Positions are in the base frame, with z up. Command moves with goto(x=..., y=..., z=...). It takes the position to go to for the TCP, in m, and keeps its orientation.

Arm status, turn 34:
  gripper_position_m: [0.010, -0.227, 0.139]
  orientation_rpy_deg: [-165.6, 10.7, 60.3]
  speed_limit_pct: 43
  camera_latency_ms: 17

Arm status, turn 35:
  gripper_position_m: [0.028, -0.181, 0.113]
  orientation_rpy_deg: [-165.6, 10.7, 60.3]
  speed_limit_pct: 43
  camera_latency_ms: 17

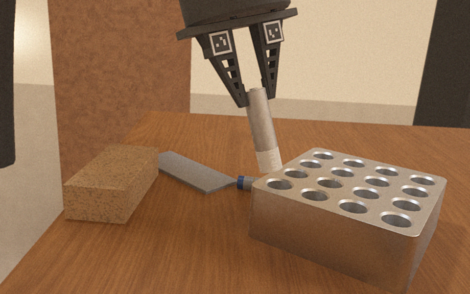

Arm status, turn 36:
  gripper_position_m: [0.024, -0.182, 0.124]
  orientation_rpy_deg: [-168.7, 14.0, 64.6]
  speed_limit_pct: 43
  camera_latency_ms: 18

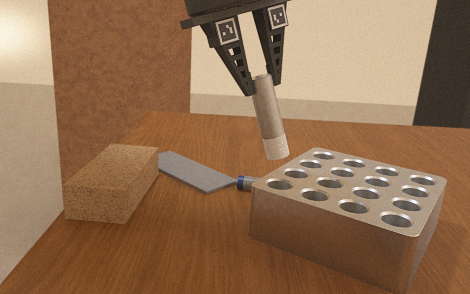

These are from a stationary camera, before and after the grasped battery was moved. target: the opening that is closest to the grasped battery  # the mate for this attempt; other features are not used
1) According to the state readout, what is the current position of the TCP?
[0.024, -0.182, 0.124]
